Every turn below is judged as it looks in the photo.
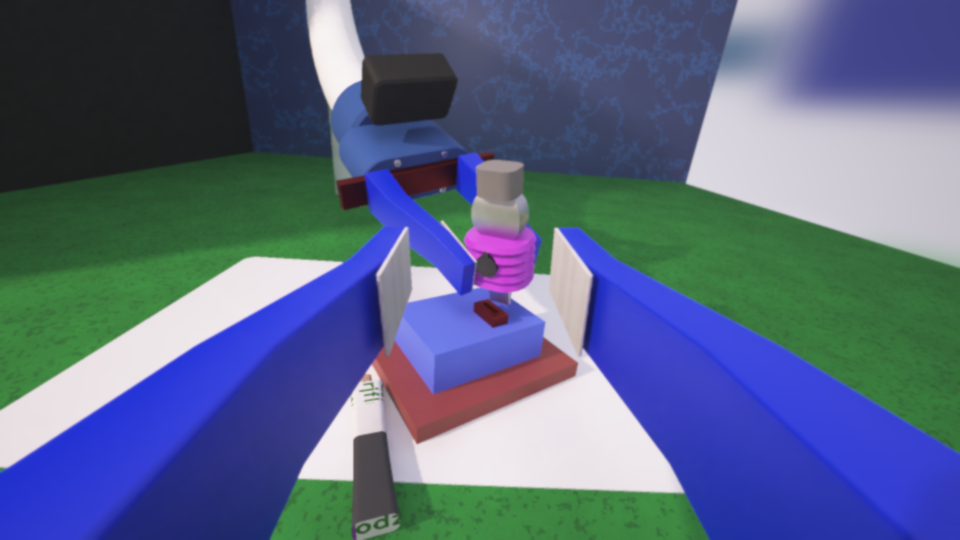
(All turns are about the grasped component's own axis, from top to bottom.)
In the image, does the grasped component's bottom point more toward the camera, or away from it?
Away
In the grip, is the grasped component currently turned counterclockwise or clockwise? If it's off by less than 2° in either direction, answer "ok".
Counterclockwise
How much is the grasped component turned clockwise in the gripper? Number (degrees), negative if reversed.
-29.8
